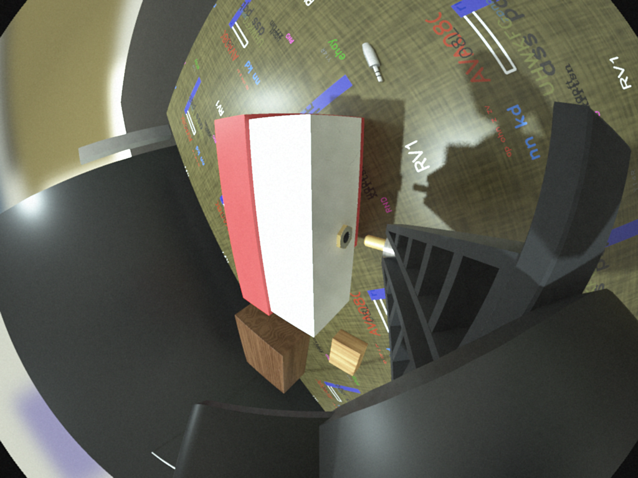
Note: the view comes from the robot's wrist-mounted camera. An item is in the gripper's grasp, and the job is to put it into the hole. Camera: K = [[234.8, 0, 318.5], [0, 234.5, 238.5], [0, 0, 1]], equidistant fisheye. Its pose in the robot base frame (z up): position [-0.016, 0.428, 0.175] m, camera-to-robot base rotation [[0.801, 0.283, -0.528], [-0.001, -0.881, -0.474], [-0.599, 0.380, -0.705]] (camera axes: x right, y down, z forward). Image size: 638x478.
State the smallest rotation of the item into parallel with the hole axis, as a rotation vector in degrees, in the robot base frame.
[0, -4, 0]

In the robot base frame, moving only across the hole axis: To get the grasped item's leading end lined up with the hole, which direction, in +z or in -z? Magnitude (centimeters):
+z, 0.36 cm

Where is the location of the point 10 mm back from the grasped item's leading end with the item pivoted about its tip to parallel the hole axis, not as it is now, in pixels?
[384, 246]

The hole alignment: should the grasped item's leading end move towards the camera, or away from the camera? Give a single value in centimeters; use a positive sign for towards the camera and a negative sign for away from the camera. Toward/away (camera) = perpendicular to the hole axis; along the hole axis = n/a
+0.31

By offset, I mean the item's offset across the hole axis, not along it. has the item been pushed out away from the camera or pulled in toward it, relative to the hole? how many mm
pushed out away from the camera, 3.1 mm

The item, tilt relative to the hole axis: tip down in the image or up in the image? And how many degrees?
down, 2°

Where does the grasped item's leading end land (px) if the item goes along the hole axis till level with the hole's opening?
[349, 234]

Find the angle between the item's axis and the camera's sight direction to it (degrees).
73°

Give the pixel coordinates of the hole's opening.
[346, 237]

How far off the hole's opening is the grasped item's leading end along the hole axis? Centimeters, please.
0.88 cm

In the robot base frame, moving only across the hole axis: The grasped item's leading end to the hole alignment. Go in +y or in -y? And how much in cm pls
+y, 0.01 cm

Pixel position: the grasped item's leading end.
[365, 239]

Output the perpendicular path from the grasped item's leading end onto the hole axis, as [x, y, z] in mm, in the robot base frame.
[0.0, 0.1, 3.6]

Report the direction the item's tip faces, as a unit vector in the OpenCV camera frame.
[-0.85, -0.25, 0.47]

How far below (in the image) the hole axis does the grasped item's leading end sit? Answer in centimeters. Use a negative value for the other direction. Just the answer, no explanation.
-0.17

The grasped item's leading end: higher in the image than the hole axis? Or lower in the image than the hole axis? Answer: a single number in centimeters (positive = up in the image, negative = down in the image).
+0.17
